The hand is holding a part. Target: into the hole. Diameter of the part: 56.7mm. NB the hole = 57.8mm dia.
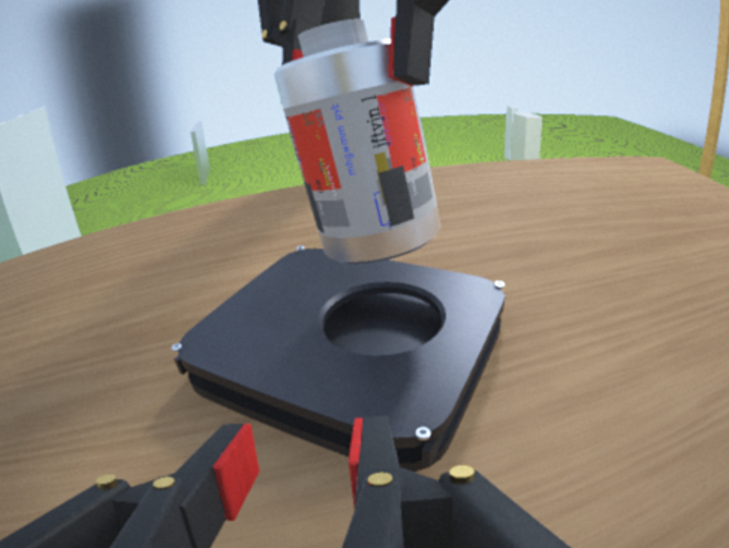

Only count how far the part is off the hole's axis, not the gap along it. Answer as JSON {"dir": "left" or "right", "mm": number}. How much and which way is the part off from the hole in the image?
{"dir": "right", "mm": 3}
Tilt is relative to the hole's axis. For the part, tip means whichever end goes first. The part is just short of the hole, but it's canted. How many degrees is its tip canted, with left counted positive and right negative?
-10°
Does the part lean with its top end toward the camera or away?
away
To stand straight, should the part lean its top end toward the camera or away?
toward
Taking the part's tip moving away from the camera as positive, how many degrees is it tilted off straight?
-4°
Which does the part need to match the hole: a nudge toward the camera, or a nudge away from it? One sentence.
It needs a nudge toward the camera.
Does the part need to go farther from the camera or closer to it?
Closer to the camera, by 18 mm.
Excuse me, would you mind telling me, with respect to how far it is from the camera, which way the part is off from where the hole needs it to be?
Too far from the camera
